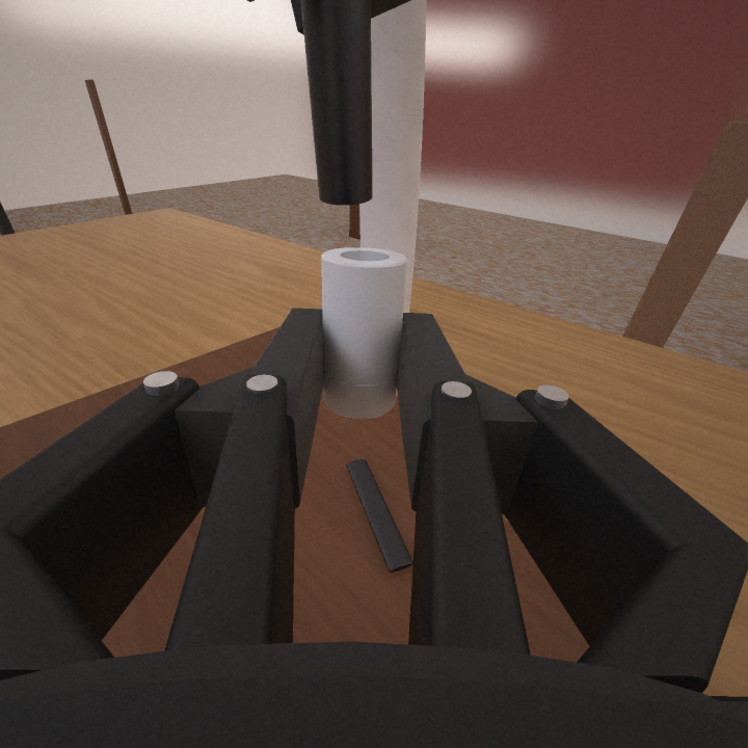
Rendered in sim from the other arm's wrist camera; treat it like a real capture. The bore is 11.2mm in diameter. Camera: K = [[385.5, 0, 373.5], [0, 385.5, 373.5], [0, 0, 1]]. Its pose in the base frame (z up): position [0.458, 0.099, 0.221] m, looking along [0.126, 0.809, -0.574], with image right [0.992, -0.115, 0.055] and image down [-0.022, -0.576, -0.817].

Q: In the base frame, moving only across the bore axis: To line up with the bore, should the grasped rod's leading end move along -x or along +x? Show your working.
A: Move right ≈ 4.3 mm, along [1.00, -0.08, 0.00]
Move farther from the camera ≈ 3.4 mm, along [0.08, 0.99, -0.12]
x: 4.3 × 1.0 + 3.4 × 0.08 = 4.6 mm
Final answer: +x
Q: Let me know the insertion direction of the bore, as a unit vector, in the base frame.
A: [-0.01, -0.12, -0.99]
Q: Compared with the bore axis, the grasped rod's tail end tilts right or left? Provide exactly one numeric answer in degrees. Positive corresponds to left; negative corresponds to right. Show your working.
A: Tip at (346, 197)
20 mm back along its center line: (339, 71)
If it were straight, that would be at (347, 73)
The difference has a component of 7.3 px left
At about 5.78 px/mm, that's 7.3 / 5.78 = 1.3 mm
Its tail end leans asin(1.3 / 20) = 4° that way, so its tip points right
Final answer: 4
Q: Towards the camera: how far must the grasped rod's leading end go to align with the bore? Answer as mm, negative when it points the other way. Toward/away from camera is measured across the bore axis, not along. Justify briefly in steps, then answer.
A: Tip at (346, 197), bore at (364, 255)
Gap along the axis ≈ 12.1 mm
Pushed straight in, it lands at (345, 257)
Its miss has a component of 3.2 px closer to the camera
Scale that way ≈ 0.95 px/mm
Offset = 3.2 / 0.95 = 3.4 mm
Final answer: -3.4
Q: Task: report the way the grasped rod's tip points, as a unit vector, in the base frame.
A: [0.07, 0.08, -0.99]
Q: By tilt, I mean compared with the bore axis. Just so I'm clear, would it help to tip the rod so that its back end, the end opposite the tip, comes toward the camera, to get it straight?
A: No
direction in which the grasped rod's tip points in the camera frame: [0.01, 0.76, 0.64]
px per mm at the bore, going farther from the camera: 0.9
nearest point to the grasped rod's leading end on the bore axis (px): (367, 196)
